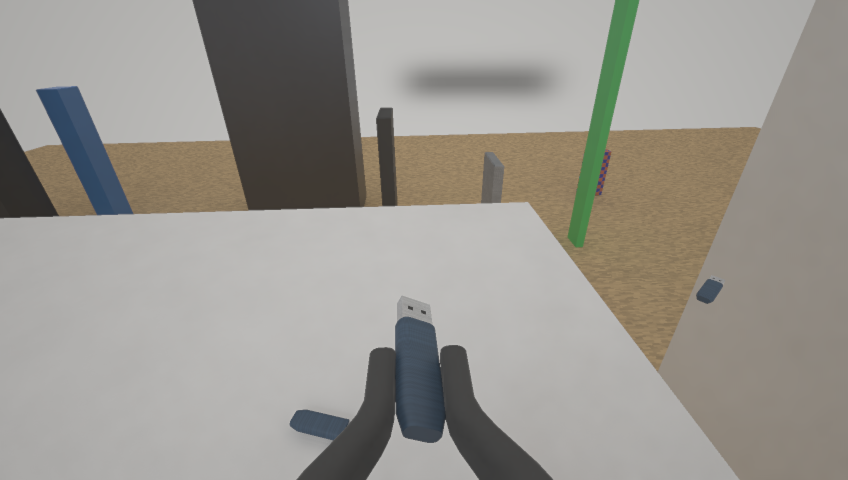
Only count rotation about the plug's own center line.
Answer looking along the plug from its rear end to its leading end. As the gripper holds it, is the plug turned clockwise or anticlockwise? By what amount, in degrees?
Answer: 27 degrees clockwise
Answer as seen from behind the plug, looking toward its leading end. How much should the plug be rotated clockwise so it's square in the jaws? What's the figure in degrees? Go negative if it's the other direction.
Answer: -27
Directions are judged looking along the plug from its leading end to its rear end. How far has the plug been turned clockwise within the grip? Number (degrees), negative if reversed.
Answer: -27
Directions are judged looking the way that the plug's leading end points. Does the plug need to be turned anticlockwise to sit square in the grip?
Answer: Yes
